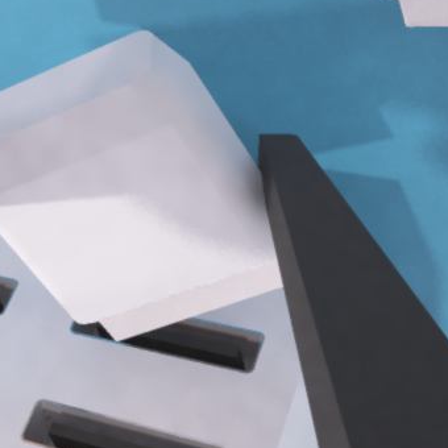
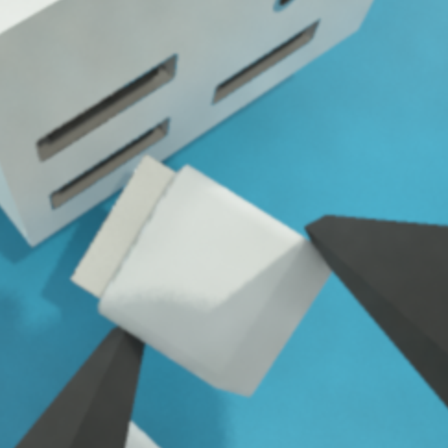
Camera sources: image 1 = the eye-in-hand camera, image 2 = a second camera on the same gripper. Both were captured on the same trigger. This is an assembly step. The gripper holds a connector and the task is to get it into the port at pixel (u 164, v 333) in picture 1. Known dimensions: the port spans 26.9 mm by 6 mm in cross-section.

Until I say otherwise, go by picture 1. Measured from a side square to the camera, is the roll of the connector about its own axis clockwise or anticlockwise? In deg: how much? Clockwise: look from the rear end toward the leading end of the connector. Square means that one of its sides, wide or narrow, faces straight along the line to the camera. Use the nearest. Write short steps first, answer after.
Across its leading end, its midline runs from (117, 327) to (294, 267)
Square to the camera, that would run from (123, 358) to (282, 238)
So it's rolled about 27° clockwise
So: 27 deg clockwise
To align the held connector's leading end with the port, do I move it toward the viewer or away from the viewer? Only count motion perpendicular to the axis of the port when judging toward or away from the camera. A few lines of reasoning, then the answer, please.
Picture 1: leading end at (203, 298), port at (164, 333)
Picture 2: leading end at (110, 219), port at (111, 163)
Let g be the gap along the axis, d the offset away from picture 1's camera, and s the offset to the right in picture 1
s ≈ 6.3 mm
In picture 1 it looks 2.8 mm out along the axis: 0.56 g + 0.82 d - 0.03 s = 2.8
In picture 2 it looks 7.4 mm out along the axis: 0.92 g + 0.39 d + 0.11 s = 7.4
Solving: g = 8.1 mm, d = -1.9 mm
So: away
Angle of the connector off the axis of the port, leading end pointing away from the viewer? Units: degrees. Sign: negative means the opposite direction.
-12
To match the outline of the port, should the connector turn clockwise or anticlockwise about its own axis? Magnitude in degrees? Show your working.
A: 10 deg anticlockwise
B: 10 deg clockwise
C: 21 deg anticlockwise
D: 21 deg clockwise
Across its leading end, its midline runs from (117, 327) to (294, 267)
Matched to the port, that would run from (124, 299) to (290, 297)
So it's rolled about 21° anticlockwise
So: D
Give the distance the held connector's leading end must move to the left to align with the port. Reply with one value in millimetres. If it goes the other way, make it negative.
6.3
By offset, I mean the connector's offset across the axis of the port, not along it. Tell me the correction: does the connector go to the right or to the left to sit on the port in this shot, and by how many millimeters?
To the left, 6.3 millimeters
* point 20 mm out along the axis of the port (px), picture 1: (136, 247)
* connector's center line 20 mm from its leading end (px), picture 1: (129, 200)
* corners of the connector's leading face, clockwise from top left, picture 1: (118, 311), (293, 252), (295, 283), (115, 343)
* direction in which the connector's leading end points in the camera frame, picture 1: [0.51, 0.68, 0.52]
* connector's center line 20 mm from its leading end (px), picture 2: (201, 276)
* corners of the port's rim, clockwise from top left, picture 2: (49, 194), (169, 117), (167, 134), (53, 209)
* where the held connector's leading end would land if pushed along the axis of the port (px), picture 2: (84, 186)
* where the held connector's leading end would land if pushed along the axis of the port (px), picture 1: (212, 331)
